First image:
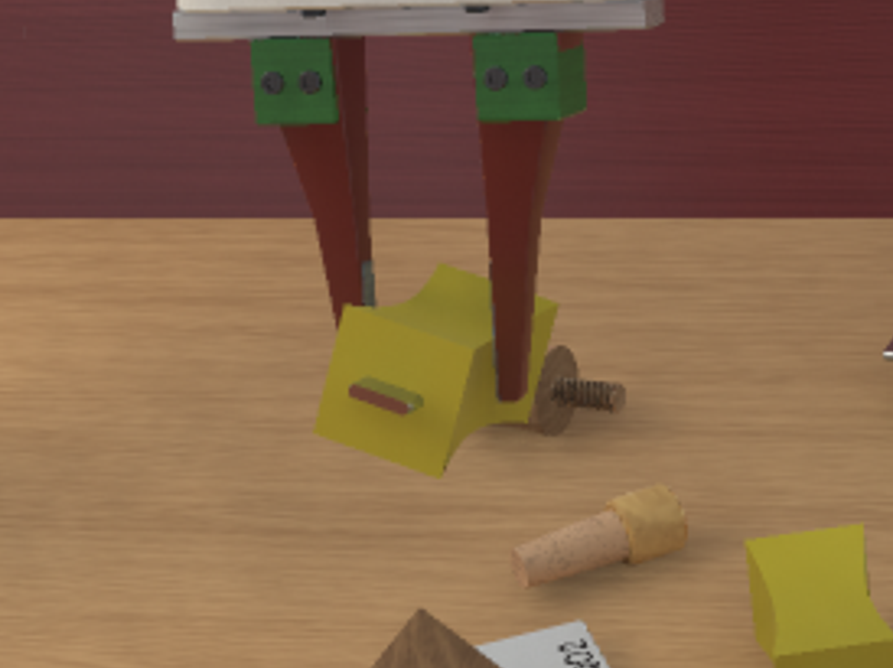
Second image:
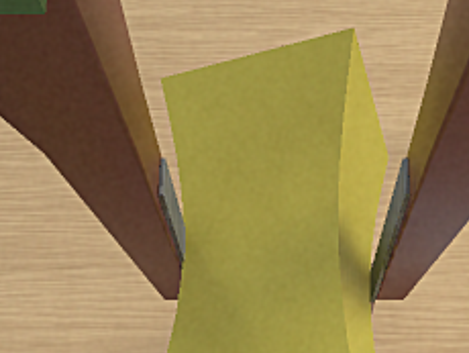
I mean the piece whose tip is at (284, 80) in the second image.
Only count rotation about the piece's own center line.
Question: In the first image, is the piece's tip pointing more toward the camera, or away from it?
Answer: toward

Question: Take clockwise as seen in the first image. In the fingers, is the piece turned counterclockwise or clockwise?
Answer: clockwise

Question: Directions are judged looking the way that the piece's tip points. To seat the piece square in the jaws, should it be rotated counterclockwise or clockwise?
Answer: clockwise

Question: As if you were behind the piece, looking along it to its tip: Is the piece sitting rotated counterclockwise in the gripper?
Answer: yes

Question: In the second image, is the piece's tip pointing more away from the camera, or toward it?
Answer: away

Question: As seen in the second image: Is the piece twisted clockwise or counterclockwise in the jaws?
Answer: counterclockwise
